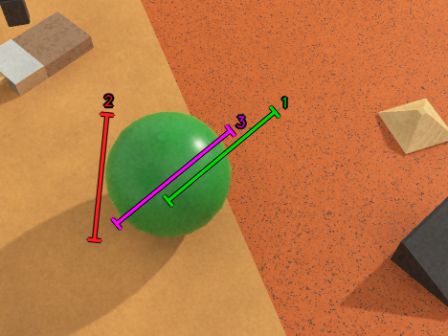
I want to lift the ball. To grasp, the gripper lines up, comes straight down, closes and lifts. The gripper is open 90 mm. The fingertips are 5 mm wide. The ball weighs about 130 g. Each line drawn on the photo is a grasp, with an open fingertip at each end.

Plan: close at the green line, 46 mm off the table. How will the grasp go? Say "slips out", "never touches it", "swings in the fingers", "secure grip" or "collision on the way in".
collision on the way in
